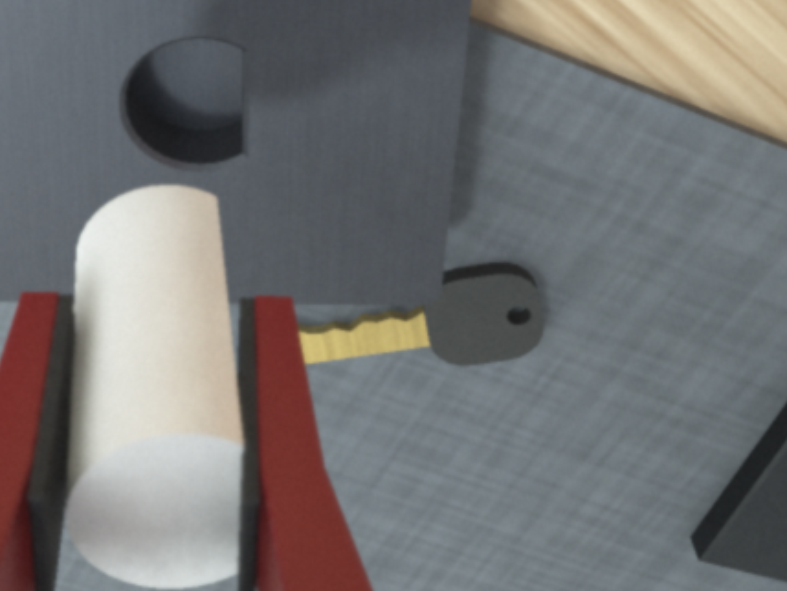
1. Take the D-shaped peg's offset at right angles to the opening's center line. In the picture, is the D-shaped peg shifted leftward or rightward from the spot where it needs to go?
It's shifted leftward.
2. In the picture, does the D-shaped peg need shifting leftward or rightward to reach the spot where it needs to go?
It needs shifting rightward.
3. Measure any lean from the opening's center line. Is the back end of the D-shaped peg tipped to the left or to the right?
right
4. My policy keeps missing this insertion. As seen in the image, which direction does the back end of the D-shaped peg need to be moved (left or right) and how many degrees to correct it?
Left, 4 degrees
